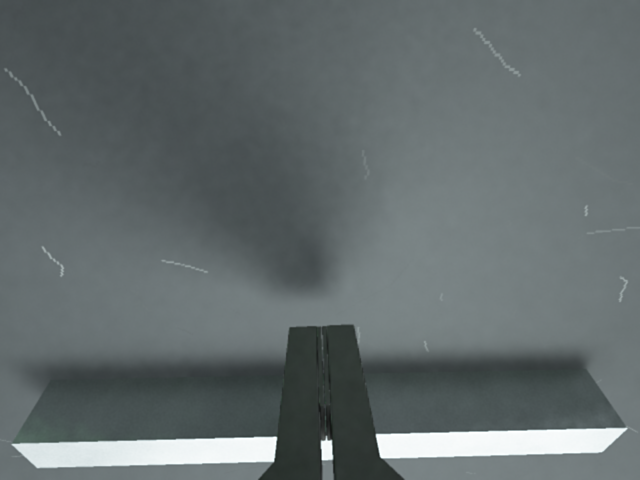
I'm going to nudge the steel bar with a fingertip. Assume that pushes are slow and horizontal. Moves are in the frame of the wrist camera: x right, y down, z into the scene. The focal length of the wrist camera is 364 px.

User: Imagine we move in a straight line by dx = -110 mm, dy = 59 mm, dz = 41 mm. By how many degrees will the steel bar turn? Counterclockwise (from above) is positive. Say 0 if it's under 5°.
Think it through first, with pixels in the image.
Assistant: The push goes from (322, 345) to (65, 456).
In the image, it goes mostly left.
The center of mass is at (325, 415). Projected to the push's height, it's at (326, 436).
The push's line passes above the center of mass.
Pushing left, above the center of mass, turns it counterclockwise.
Answer: 11

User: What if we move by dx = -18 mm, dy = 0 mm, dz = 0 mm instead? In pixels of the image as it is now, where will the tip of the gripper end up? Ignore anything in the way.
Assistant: (264, 345)

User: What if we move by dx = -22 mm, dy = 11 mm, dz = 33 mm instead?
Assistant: (268, 349)

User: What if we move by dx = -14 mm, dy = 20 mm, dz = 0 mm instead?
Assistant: (277, 408)
